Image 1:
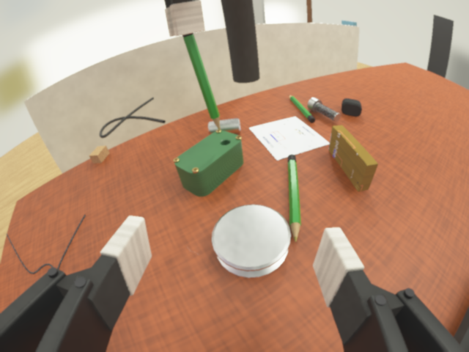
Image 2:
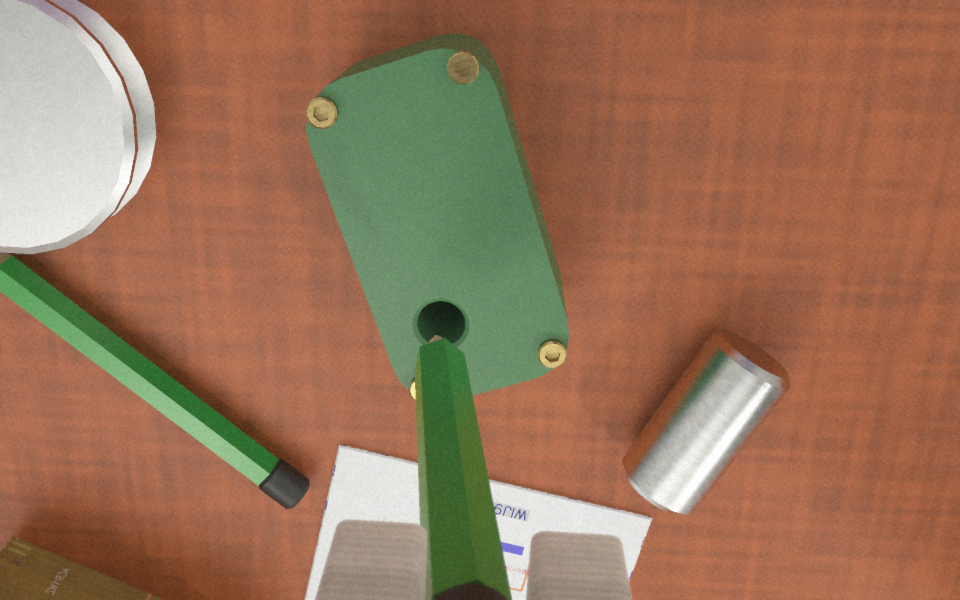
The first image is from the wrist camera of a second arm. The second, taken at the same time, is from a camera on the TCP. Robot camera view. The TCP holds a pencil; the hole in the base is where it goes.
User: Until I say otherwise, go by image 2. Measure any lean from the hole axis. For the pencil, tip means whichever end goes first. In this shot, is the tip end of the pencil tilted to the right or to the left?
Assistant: It's tilted to the left.
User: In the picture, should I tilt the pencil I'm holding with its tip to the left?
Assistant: No
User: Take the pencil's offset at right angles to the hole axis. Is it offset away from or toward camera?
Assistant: Toward
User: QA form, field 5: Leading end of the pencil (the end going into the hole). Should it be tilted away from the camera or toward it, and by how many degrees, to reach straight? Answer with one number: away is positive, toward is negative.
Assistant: -7°
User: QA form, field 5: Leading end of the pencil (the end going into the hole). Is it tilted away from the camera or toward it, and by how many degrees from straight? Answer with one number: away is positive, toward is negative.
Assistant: 7°
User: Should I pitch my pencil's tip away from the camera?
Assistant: No.
